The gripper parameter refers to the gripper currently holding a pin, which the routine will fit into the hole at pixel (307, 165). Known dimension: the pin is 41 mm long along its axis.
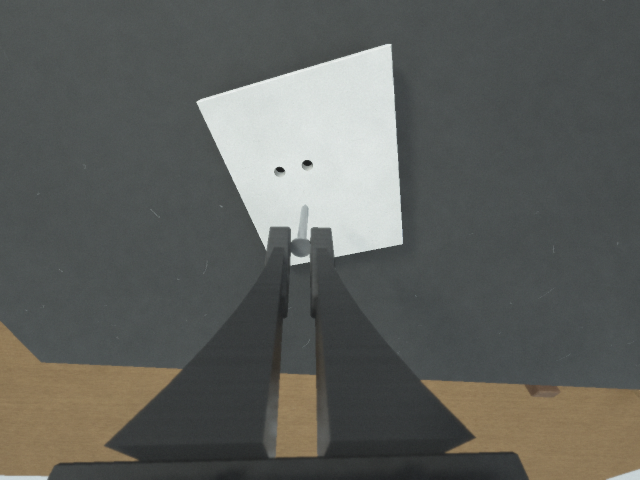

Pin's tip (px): (305,204)
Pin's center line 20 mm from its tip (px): (303,222)
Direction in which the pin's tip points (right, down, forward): [0.01, -0.49, 0.87]
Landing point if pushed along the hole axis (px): (306,186)
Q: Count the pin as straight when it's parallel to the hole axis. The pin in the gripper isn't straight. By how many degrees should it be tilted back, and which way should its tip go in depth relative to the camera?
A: 8°, tip toward the camera
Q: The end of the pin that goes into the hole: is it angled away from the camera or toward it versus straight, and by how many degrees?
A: Away from the camera, 8°
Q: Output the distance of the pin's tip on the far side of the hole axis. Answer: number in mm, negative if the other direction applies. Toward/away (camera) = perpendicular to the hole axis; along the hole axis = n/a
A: 12.0
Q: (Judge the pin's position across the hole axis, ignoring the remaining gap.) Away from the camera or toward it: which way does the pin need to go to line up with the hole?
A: toward
